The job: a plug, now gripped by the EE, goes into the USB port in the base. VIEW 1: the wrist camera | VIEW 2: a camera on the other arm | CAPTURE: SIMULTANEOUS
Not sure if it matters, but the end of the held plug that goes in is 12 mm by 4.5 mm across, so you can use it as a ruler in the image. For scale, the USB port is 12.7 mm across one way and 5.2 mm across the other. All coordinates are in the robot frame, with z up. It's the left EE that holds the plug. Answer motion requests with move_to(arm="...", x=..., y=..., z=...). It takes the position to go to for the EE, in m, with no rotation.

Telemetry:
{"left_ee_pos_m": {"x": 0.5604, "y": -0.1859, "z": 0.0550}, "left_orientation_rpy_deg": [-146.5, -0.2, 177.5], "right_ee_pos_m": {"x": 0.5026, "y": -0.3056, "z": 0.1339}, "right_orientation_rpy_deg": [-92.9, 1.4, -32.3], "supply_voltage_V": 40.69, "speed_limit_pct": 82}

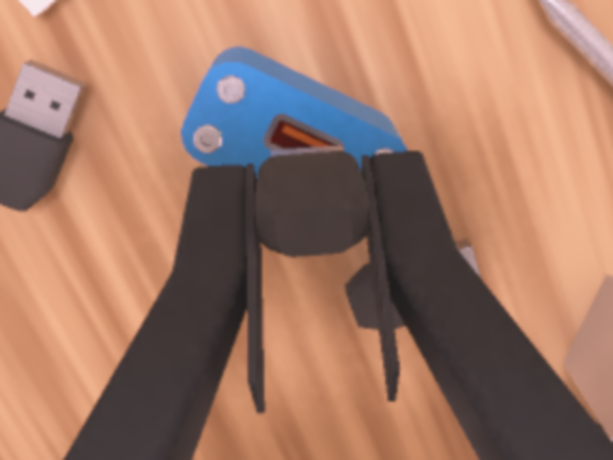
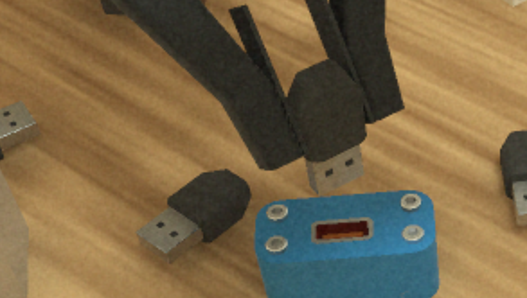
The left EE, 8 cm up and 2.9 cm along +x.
move_to(arm="left", x=0.5894, y=-0.1859, z=0.1350)
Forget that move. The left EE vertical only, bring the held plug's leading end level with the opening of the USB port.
move_to(arm="left", x=0.5604, y=-0.1859, z=0.0363)
